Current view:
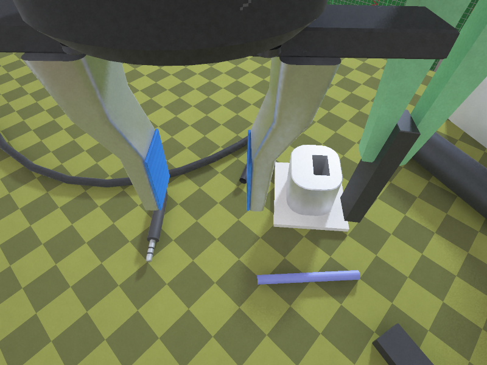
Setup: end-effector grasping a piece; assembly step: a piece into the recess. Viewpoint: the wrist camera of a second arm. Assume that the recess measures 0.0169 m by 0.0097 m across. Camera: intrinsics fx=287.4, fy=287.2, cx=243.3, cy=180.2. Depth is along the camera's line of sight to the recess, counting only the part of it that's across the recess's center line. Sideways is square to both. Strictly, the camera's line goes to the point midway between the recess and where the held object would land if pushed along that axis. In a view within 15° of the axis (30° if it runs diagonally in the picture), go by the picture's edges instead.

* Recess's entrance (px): x=320, y=164
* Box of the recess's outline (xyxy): [312, 154, 330, 175]
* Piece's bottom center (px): x=349, y=210
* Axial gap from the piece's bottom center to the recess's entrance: 9.3 mm
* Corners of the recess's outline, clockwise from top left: x=312, y=154, x=327, y=155, x=330, y=175, x=313, y=174

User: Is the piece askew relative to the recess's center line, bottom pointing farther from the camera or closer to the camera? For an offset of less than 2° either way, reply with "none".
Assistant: Closer

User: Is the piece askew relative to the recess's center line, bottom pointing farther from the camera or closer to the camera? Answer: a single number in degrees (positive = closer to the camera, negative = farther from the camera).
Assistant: +6
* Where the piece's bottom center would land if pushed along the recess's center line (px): x=344, y=219
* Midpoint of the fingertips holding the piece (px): x=379, y=158

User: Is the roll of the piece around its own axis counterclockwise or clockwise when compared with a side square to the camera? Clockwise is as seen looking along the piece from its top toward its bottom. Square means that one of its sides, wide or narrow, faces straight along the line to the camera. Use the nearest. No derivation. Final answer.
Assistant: Counterclockwise
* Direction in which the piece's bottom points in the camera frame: [-0.09, 0.67, 0.74]
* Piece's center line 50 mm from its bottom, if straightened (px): x=385, y=136

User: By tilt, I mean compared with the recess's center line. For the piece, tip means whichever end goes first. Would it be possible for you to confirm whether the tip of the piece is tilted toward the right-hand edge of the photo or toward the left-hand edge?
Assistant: It is tilted toward the left-hand edge.

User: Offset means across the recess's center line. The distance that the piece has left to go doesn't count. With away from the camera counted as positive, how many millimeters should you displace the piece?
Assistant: 32.6 mm
